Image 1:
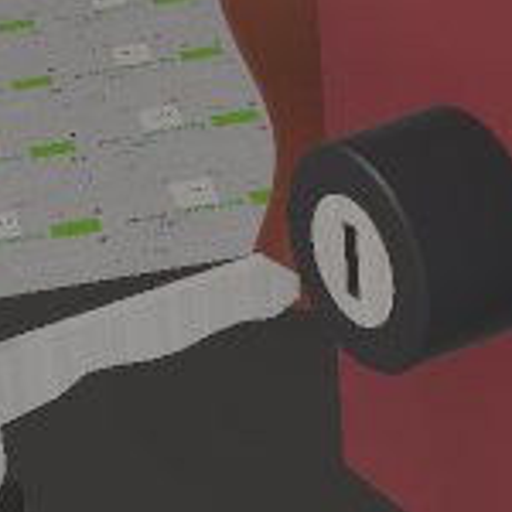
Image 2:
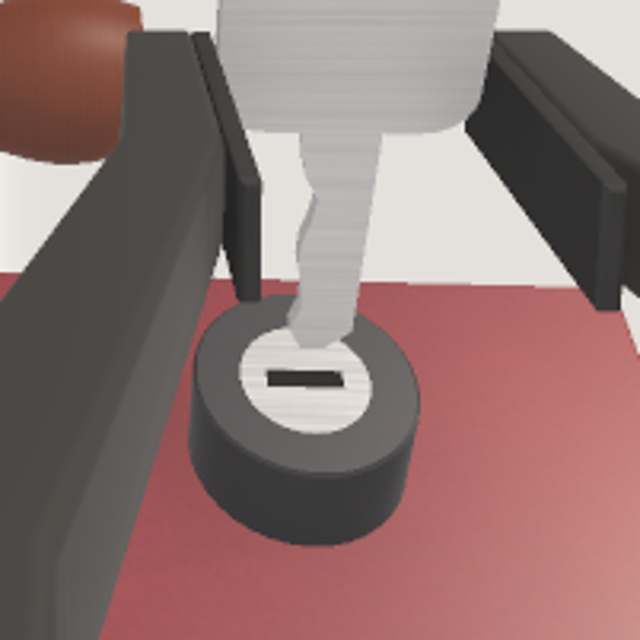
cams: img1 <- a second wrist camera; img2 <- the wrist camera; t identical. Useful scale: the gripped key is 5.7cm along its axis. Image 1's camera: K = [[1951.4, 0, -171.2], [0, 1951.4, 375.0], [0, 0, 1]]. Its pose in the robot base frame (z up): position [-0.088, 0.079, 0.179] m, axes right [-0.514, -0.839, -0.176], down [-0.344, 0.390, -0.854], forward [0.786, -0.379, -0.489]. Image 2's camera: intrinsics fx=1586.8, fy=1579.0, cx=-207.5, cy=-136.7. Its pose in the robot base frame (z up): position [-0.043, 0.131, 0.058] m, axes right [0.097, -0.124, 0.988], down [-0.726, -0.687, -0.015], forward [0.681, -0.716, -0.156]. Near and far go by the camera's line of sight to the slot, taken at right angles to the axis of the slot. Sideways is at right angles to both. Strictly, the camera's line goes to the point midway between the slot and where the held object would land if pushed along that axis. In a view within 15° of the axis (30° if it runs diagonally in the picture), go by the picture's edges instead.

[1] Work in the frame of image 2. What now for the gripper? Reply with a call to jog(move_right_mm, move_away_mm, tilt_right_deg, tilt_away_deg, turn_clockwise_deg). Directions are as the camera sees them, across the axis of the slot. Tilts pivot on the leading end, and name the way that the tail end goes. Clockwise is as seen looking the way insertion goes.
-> jog(0.0, 0.1, 0, 0, 0)
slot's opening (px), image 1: (351, 261)
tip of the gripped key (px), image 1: (293, 282)
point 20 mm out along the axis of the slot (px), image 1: (173, 324)
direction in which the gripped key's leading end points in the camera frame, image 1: [0.92, -0.32, 0.22]
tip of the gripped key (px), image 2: (310, 341)
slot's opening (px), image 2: (304, 379)
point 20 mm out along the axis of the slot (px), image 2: (320, 258)
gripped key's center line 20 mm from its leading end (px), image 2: (326, 214)
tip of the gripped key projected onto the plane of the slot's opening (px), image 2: (304, 379)
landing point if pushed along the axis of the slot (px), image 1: (352, 261)
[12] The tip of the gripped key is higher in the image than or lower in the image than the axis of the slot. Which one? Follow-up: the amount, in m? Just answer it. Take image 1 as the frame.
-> 0.0000 m
